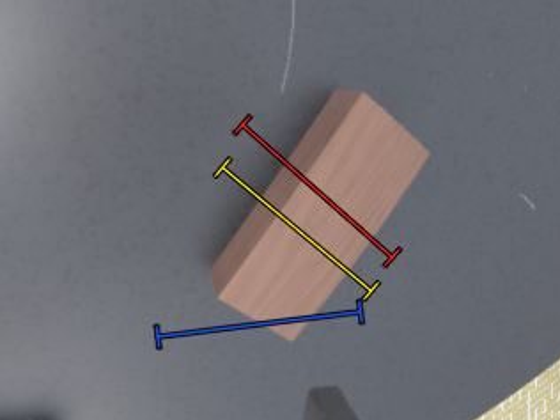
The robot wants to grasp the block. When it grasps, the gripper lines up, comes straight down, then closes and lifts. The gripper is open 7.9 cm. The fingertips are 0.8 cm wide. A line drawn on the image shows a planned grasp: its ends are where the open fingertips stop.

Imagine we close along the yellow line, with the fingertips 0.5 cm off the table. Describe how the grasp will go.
It's held firmly, and lifts cleanly.
